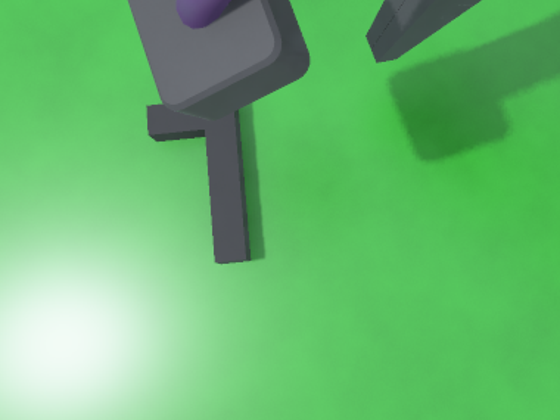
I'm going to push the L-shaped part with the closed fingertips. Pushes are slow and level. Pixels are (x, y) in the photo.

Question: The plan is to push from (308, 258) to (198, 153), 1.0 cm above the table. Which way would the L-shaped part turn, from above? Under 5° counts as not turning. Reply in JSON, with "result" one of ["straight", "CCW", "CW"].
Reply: {"result": "CW"}
